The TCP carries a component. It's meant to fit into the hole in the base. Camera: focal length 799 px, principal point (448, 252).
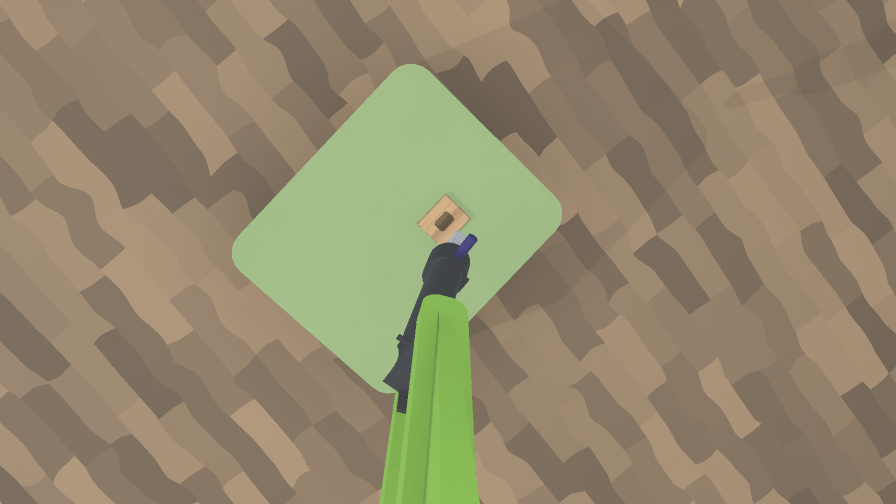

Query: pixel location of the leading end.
(457, 239)

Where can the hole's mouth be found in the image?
(444, 221)

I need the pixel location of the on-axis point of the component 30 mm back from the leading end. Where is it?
(441, 285)

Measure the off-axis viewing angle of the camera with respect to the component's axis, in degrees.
24 deg

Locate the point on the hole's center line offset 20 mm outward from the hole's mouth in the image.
(451, 229)

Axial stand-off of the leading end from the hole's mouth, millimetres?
Unclear from nearly end-on: about 0 to 25 mm. A side view would help.

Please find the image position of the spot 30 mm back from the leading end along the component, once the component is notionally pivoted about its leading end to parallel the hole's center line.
(471, 255)

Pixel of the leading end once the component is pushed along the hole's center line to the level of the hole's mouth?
(449, 230)

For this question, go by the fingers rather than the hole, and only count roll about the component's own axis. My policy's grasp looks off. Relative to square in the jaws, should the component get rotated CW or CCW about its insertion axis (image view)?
CCW

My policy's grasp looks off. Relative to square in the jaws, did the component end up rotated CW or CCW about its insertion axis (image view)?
CW

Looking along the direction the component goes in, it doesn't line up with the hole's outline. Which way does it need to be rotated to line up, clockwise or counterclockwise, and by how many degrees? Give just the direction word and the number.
clockwise 9

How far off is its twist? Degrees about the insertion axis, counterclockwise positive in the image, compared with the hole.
+9

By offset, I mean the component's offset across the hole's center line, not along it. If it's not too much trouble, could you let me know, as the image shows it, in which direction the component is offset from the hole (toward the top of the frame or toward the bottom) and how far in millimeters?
Toward the bottom of the frame, 2.9 mm

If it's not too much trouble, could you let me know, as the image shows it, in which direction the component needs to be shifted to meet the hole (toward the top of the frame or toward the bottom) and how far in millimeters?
Toward the top of the frame, 2.9 mm

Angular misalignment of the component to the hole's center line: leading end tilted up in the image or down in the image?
up

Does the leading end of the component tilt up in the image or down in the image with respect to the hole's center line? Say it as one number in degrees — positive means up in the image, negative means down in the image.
15

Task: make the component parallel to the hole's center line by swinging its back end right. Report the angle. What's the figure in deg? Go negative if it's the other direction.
15

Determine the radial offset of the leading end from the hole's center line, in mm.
3.2 mm
